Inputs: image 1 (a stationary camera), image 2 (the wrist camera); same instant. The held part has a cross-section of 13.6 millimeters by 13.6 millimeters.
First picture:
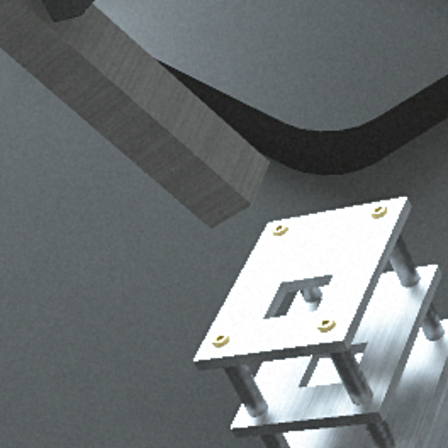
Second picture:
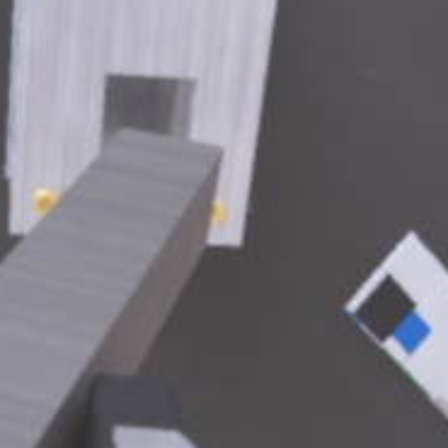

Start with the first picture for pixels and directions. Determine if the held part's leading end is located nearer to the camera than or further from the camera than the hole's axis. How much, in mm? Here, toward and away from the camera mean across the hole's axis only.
nearer, 1.8 mm

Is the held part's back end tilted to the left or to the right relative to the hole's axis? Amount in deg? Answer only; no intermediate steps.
left, 21°

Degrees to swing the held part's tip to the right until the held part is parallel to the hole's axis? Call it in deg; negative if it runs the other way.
-21

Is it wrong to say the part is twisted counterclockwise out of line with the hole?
Yes

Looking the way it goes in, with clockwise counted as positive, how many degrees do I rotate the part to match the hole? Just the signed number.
-2

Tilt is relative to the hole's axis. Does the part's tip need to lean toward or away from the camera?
It needs to lean away from the camera.

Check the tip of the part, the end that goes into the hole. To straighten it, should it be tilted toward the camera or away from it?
Away from it
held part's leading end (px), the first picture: (240, 195)
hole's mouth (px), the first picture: (298, 296)
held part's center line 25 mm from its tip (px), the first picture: (156, 121)
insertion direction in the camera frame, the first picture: [0.42, 0.79, 0.44]
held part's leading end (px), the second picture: (165, 186)
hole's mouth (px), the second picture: (146, 122)
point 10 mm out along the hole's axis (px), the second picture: (153, 136)
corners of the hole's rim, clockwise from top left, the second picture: (105, 73), (197, 78), (186, 169), (98, 164)
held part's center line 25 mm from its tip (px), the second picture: (112, 262)
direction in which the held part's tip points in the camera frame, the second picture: [0.34, -0.52, 0.78]
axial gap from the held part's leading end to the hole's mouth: 29.8 mm
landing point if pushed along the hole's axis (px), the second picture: (144, 137)
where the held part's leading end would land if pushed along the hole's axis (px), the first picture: (294, 302)
